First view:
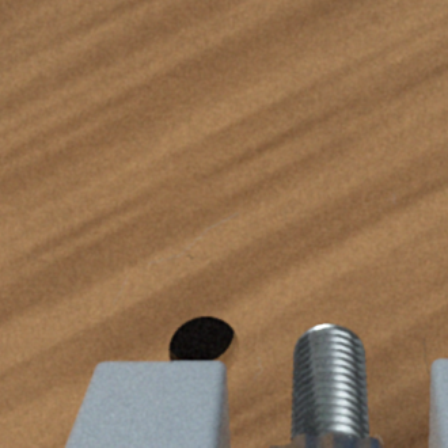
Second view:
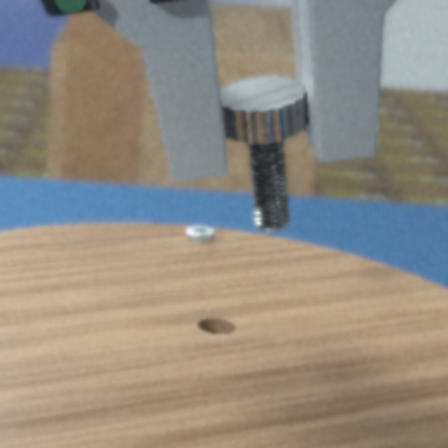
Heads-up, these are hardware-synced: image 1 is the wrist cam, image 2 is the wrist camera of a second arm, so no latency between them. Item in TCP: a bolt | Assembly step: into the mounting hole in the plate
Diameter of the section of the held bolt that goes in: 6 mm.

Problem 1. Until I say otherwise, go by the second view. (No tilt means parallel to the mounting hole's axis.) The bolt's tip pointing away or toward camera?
away
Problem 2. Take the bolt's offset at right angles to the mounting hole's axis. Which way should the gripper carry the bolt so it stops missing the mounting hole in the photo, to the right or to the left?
It should carry it to the left.
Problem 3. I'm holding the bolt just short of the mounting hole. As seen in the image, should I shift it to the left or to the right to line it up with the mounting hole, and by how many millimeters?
To the left, 7.6 mm
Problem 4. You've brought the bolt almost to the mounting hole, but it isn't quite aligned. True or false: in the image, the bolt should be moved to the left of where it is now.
True
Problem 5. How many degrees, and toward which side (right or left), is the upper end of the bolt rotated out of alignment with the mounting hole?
9° to the left
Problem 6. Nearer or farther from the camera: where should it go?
nearer
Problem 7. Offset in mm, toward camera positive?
-8.0 mm
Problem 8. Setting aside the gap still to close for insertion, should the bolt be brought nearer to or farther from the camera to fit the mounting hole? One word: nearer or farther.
nearer
